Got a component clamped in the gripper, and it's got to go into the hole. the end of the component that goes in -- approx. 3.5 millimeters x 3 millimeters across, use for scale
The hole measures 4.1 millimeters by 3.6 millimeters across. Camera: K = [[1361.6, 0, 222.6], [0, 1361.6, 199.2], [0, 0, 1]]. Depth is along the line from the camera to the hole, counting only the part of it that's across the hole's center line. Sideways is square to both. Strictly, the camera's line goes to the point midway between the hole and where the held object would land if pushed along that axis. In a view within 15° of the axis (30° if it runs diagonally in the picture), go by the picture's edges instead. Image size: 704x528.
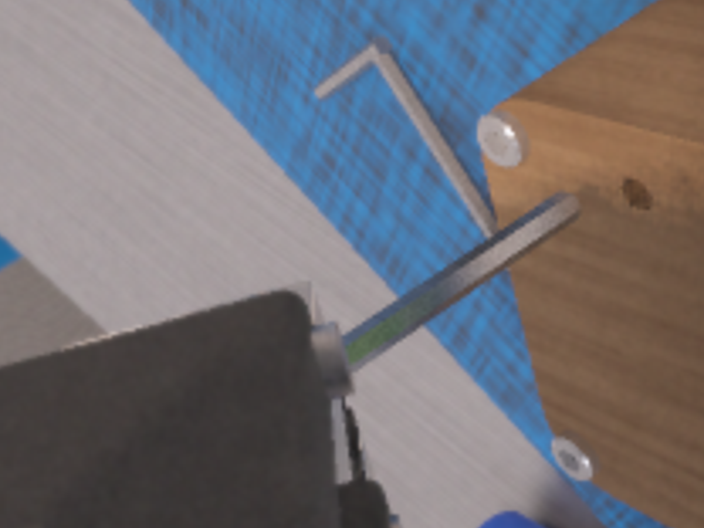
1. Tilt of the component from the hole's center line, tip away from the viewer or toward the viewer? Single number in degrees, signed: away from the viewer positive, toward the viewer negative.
+2

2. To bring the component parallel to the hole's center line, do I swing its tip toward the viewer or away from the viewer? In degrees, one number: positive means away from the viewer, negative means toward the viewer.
-2

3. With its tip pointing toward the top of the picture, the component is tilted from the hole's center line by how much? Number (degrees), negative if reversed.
-1

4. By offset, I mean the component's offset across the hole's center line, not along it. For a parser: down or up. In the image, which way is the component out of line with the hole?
up

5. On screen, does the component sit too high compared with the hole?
Yes

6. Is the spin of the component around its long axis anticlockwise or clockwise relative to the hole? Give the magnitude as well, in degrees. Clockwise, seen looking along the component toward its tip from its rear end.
Can't tell exactly from this view: somewhere between 29° clockwise and 9° anticlockwise. A closer look or another angle would help.

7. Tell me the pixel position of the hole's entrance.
(635, 194)

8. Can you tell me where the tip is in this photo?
(570, 203)

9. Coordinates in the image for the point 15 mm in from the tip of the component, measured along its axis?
(467, 273)

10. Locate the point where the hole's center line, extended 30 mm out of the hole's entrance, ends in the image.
(428, 346)

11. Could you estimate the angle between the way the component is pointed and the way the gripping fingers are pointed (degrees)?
55

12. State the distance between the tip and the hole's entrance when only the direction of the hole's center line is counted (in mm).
6.7

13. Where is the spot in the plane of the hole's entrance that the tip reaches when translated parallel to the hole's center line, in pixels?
(614, 172)

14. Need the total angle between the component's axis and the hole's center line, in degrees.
2
